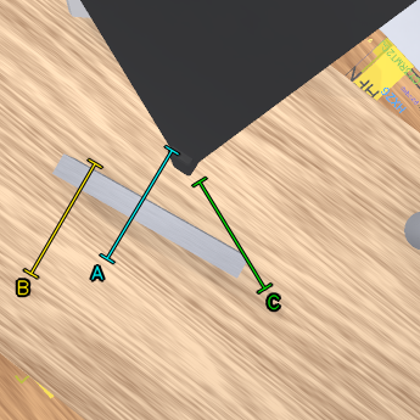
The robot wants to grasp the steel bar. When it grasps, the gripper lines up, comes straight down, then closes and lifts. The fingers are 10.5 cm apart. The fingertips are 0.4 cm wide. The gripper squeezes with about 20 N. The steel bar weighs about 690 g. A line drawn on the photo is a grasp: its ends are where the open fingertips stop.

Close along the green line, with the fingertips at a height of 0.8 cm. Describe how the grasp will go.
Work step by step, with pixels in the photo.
Open fingertips: [199, 182] and [264, 288]
Way in: clear.
The fingers overlap it by 2.1 cm from their tips.
They only catch its edge, so the first finger pushes it aside.
Answer: A finger catches its edge, and pushes it aside.
